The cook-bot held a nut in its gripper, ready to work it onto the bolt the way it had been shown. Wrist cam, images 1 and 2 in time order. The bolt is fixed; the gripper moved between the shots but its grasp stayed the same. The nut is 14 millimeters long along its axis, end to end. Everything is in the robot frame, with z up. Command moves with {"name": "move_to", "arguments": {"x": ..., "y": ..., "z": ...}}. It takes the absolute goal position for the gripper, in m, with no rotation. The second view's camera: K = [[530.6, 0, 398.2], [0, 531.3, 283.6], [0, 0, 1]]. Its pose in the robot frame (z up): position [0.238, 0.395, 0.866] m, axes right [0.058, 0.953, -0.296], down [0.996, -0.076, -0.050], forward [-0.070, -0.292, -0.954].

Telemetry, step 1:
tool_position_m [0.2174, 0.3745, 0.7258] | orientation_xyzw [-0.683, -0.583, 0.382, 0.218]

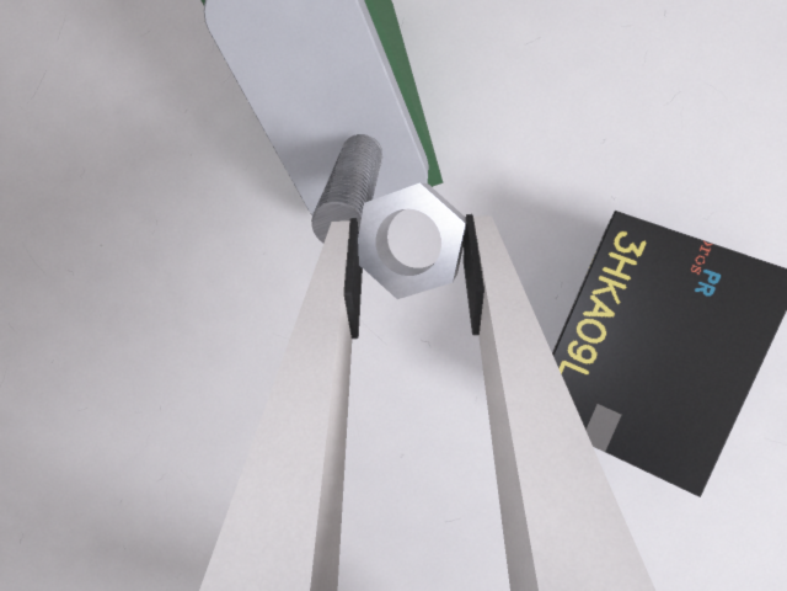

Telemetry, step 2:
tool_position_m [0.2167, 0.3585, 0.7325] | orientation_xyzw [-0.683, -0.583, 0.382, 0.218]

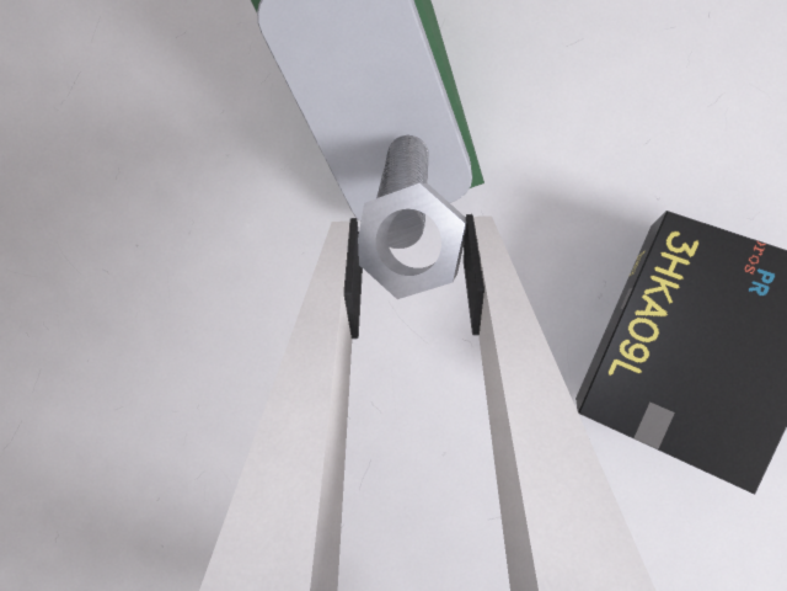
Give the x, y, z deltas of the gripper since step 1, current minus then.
[-0.0007, -0.0160, 0.0067]
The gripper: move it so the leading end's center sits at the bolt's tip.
{"name": "move_to", "arguments": {"x": 0.2118, "y": 0.3508, "z": 0.7249}}
